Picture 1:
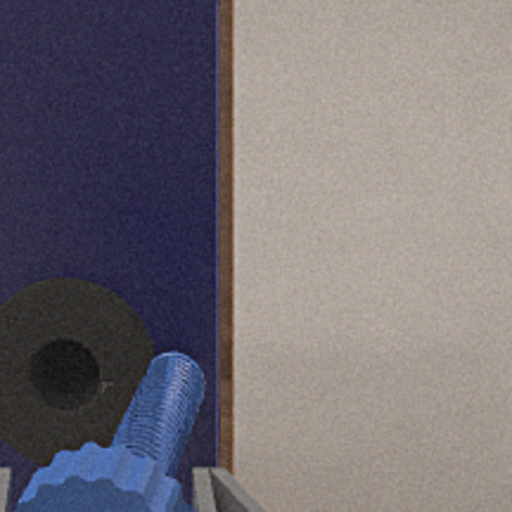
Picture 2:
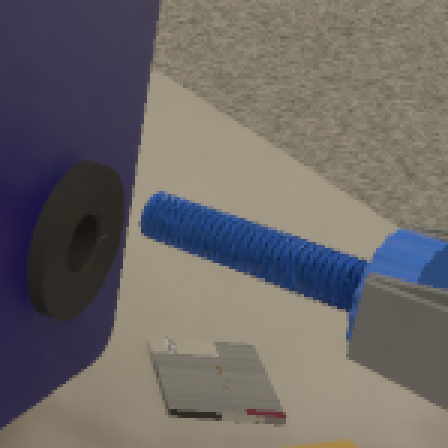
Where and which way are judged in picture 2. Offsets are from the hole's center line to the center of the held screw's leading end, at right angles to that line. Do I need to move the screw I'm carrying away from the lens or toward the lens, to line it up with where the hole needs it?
I need to move it toward the lens.
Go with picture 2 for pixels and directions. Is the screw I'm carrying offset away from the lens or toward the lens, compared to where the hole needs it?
It's offset away from the lens.
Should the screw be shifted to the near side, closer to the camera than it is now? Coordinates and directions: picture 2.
Yes
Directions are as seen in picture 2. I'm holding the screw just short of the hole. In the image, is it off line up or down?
up
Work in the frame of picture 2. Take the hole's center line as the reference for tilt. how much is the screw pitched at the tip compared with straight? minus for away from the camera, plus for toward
-7°
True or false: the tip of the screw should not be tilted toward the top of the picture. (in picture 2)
True
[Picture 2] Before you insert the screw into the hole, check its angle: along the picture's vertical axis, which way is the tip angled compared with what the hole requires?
Up
